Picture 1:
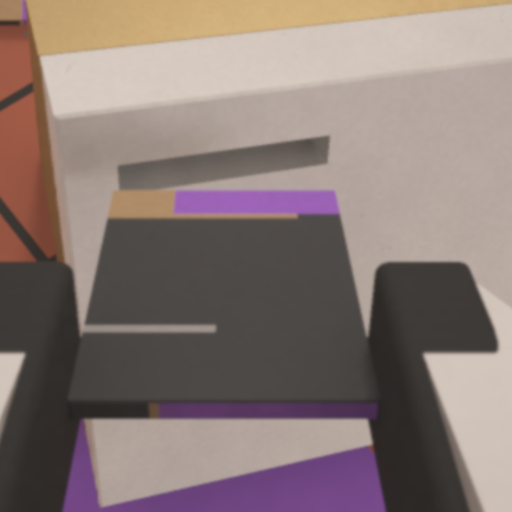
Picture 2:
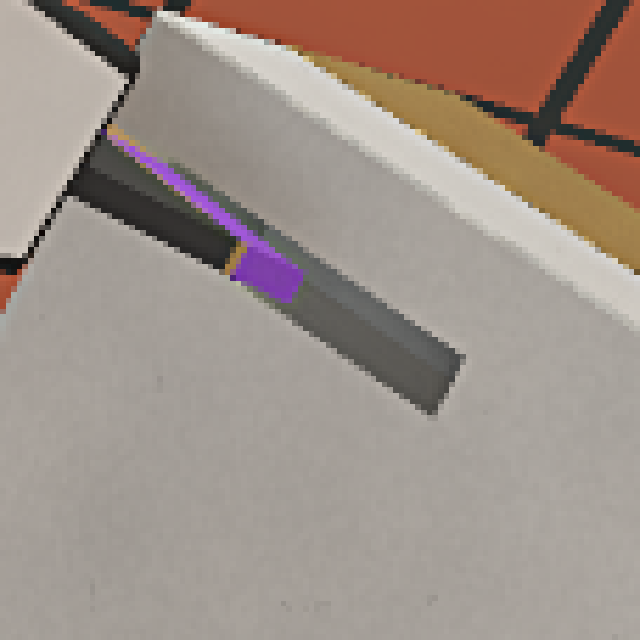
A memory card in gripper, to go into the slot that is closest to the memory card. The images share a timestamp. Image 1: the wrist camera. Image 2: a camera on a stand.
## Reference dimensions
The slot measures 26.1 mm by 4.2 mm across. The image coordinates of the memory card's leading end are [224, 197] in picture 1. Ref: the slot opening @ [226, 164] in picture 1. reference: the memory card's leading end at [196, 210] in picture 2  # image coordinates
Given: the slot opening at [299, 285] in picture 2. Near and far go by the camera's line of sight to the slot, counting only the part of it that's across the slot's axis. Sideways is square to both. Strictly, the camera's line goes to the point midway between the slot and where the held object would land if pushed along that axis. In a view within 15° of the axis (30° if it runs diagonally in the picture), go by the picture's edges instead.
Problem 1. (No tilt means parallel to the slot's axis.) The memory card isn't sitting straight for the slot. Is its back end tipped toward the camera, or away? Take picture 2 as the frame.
Away

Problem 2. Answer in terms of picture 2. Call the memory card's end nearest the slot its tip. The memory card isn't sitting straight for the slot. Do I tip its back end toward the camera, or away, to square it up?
Toward

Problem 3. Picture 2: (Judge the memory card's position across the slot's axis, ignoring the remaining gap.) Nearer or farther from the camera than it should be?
farther

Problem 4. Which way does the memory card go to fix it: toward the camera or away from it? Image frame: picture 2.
Toward the camera, 2 mm.

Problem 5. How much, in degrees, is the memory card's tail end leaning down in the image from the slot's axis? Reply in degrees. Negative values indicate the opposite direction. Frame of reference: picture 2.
-9

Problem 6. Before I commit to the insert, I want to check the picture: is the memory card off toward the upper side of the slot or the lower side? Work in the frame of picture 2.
It's off toward the upper side in the picture.

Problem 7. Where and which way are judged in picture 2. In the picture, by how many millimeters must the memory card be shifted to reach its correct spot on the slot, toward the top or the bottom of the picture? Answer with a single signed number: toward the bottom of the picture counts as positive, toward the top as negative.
+3 mm

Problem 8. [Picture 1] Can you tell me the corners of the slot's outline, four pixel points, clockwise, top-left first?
[117, 165], [330, 135], [327, 164], [119, 195]

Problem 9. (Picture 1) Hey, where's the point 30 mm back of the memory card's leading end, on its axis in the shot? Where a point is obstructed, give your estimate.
[224, 393]

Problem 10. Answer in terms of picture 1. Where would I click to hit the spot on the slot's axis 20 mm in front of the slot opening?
[280, 271]

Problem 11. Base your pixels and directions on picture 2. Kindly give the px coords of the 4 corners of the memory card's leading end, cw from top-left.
[107, 119], [307, 275], [289, 305], [90, 148]

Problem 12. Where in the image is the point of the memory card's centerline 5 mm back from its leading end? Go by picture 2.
[138, 181]

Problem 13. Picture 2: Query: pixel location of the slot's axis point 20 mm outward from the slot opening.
[107, 236]

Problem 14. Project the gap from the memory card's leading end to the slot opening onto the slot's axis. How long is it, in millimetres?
9 mm

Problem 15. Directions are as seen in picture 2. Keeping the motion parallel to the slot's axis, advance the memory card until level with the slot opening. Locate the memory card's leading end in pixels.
[282, 232]

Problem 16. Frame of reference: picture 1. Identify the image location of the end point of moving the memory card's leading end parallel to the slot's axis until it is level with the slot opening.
[203, 153]

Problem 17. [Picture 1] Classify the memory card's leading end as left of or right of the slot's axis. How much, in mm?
left, 2 mm

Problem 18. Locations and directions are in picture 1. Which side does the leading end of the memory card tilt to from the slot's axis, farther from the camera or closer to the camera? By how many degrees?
farther, 11°

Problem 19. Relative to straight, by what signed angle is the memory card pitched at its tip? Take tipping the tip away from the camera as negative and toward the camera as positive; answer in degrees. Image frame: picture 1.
-11°
